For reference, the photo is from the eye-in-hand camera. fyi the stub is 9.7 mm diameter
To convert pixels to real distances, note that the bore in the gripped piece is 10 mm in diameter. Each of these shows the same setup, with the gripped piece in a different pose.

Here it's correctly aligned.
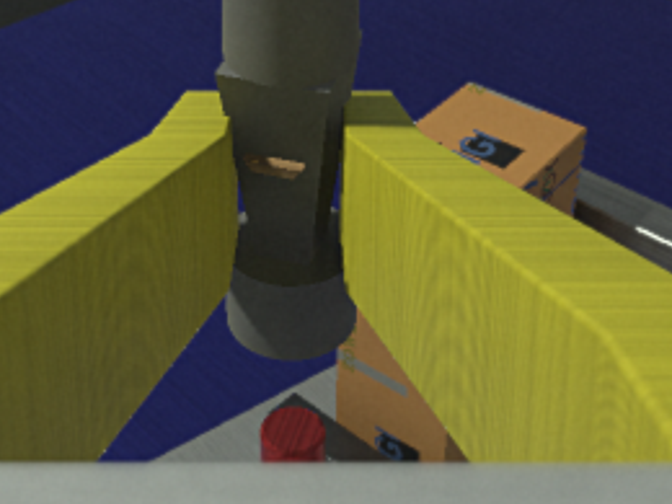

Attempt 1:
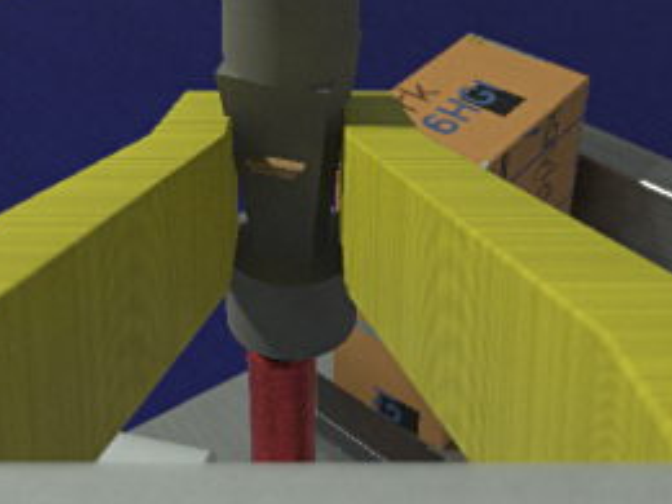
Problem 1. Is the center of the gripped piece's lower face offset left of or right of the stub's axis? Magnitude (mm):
1.5 mm right
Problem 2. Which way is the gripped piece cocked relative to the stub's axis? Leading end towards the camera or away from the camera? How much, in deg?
0°
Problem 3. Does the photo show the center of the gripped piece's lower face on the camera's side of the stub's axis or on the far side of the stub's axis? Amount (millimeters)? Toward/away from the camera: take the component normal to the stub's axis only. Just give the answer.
0.7 mm to the camera's side
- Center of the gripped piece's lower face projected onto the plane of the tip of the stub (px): [292, 344]
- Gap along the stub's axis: 5.6 mm

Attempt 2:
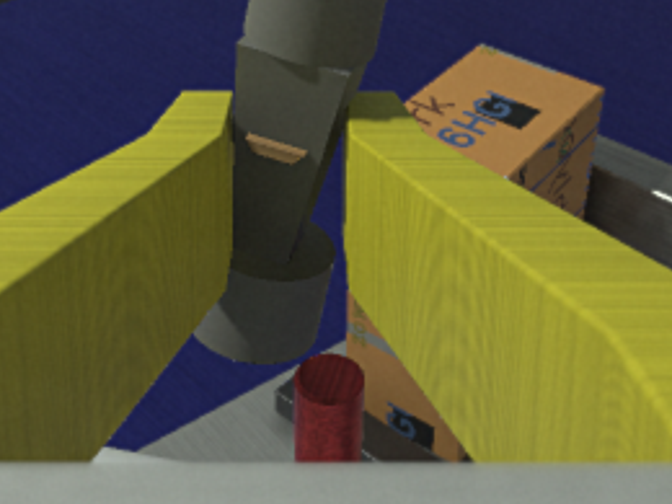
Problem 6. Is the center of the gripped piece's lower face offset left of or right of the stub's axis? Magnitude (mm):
10.5 mm left
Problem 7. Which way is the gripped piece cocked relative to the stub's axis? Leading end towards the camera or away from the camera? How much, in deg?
7° towards
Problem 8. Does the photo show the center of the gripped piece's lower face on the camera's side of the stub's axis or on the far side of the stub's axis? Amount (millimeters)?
2.2 mm to the far side
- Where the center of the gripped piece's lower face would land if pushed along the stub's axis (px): [252, 364]
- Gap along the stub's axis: 7.6 mm

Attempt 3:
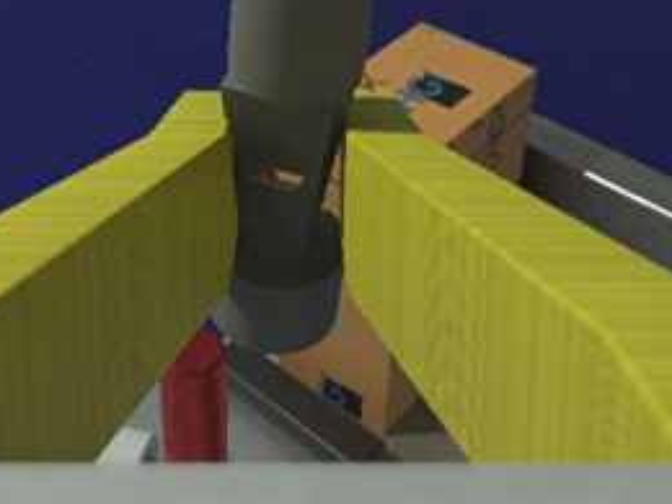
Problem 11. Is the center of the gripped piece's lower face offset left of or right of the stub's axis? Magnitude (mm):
11.6 mm right
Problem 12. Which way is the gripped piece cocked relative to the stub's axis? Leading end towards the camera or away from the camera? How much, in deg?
4° away
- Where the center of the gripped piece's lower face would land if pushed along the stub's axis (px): [273, 345]
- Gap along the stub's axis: 7.9 mm

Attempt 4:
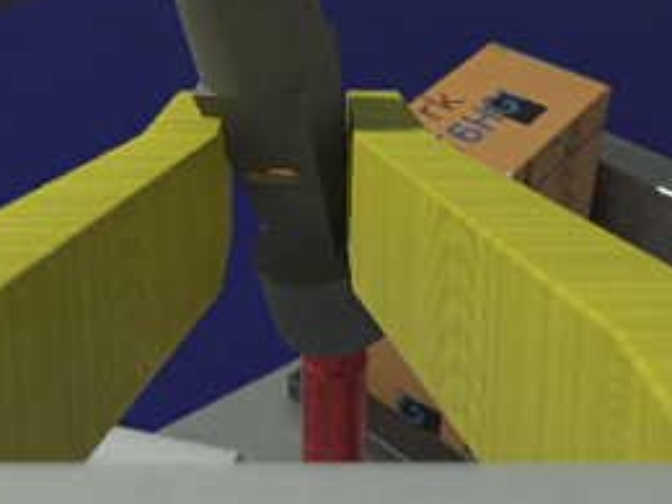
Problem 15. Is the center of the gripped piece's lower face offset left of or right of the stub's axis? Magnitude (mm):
0.5 mm right
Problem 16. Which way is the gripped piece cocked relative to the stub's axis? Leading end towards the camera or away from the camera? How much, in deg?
2° away
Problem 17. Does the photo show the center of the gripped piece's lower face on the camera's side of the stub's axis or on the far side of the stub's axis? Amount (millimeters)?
4.4 mm to the camera's side
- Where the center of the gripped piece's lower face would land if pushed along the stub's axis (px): [337, 373]
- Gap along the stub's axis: 12.3 mm

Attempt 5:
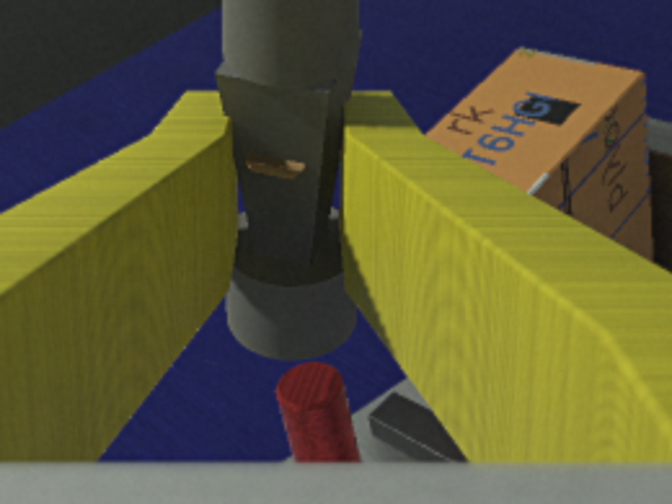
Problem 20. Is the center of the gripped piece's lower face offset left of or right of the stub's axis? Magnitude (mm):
0.1 mm right
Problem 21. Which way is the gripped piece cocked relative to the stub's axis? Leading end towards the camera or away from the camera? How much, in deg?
4° away
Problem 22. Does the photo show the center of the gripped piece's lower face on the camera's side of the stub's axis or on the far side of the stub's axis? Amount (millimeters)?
0.0 mm
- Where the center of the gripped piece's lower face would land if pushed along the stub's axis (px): [309, 383]
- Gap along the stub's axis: 12.8 mm

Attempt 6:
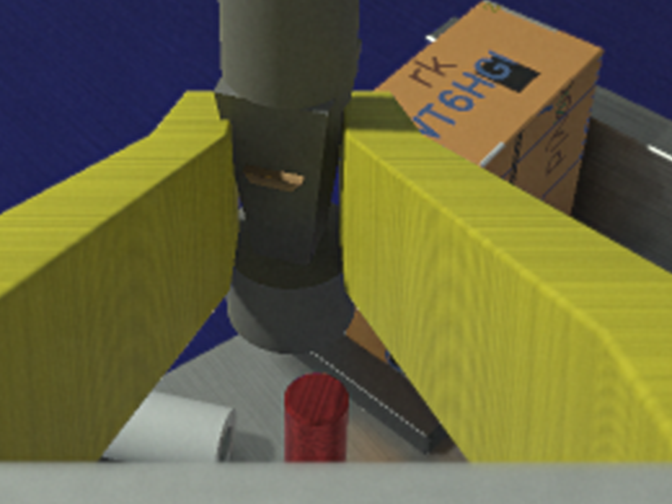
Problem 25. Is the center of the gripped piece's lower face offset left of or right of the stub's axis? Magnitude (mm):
3.7 mm left
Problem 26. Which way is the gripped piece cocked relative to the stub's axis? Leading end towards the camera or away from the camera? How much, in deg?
0°
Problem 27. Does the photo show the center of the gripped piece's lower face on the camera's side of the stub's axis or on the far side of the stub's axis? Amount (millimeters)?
1.0 mm to the far side
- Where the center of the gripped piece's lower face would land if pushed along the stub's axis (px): [291, 390]
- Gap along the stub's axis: 19.1 mm

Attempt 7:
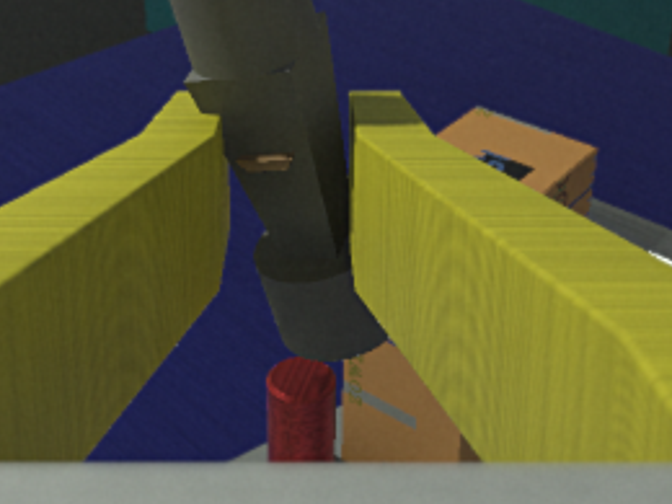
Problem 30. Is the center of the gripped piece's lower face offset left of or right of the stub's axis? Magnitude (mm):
5.8 mm right
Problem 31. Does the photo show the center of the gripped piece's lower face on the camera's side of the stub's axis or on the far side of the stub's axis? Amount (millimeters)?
0.4 mm to the far side
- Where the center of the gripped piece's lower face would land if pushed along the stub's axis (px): [343, 375]
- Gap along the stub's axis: 10.0 mm
